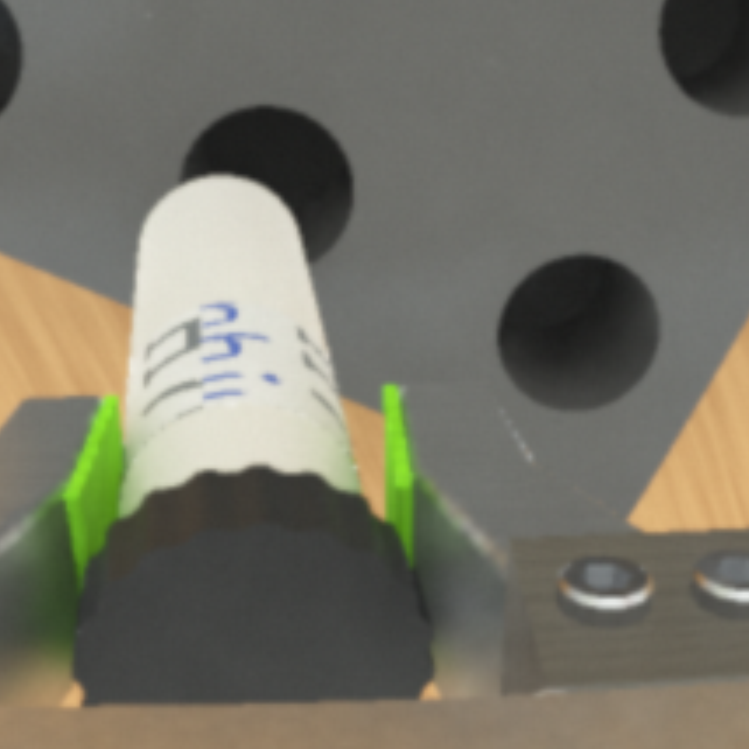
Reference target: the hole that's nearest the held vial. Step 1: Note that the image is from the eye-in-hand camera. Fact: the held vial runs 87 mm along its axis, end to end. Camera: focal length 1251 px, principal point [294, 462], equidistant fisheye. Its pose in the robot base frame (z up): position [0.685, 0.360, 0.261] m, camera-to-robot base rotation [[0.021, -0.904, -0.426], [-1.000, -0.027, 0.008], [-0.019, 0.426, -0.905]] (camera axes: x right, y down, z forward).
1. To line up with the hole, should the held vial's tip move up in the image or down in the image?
Up

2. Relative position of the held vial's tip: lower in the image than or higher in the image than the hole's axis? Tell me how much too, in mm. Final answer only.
Lower, 5.4 mm

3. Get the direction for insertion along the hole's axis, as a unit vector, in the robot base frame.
[0.00, 0.00, -1.00]

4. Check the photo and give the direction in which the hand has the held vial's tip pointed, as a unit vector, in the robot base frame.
[0.09, 0.10, -0.99]

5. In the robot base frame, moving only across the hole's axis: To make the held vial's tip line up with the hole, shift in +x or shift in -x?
+x

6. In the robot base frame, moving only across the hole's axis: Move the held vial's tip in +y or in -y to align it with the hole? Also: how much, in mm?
-y, 5.7 mm

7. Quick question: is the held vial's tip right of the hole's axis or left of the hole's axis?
Left

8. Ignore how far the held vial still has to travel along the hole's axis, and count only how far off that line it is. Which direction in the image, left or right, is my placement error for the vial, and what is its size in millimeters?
Left, 5.8 mm

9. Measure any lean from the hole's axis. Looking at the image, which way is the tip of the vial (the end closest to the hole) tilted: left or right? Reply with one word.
left

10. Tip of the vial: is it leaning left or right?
Left.

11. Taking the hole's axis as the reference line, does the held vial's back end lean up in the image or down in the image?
Down

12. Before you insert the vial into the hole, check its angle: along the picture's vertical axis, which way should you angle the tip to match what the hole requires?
Down
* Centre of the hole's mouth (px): [266, 191]
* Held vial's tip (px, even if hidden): [219, 250]
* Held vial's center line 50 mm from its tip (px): [234, 432]
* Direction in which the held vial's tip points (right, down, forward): [-0.08, -0.51, 0.86]
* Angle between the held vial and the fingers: 8°
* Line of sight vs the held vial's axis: 21°
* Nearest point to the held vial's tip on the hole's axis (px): [262, 211]
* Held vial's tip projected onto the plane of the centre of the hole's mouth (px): [225, 228]
